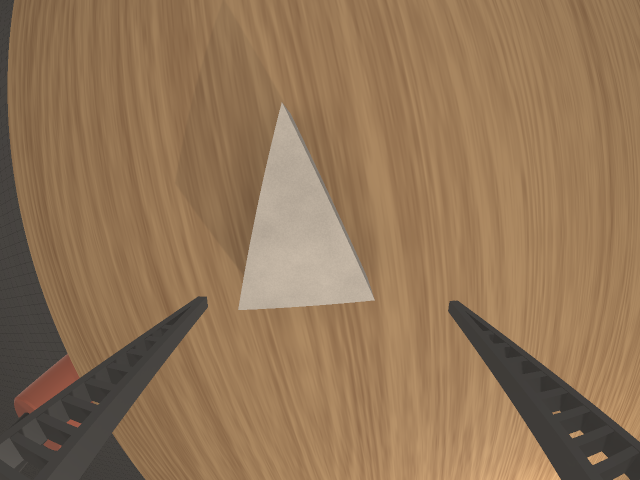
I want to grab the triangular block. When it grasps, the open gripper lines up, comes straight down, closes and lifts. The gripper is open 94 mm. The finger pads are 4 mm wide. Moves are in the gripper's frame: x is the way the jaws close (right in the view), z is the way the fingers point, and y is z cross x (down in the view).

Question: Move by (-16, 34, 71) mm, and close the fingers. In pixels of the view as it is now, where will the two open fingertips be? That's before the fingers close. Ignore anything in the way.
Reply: (228, 304) and (377, 309)

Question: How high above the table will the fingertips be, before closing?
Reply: 14 mm

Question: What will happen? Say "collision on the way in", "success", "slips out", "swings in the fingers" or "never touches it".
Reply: never touches it
